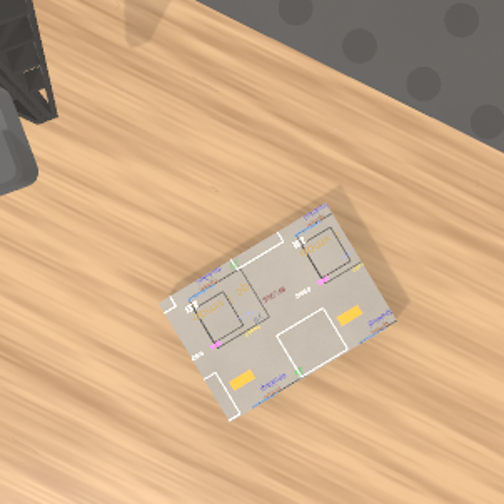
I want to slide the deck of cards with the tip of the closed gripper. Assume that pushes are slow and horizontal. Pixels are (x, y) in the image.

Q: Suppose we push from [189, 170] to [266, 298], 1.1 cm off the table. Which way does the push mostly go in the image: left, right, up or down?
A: down

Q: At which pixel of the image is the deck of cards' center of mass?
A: [278, 311]

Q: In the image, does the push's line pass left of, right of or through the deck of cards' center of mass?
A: Through it

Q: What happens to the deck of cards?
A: It slides along with almost no turn.
